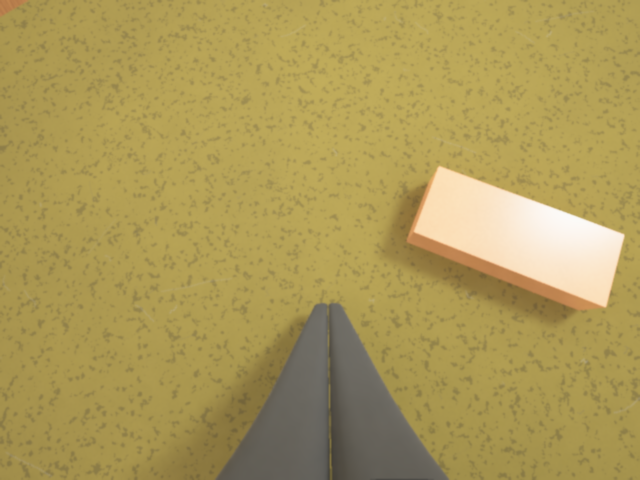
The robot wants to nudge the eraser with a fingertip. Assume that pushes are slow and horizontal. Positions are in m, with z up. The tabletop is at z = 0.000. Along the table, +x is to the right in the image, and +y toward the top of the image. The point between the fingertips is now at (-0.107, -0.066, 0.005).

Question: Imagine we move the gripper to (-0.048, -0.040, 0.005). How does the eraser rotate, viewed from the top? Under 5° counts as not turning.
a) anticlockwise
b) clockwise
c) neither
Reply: b

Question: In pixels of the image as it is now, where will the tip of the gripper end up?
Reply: (531, 217)

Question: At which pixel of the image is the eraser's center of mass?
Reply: (509, 238)

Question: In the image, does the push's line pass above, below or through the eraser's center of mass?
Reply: Above it
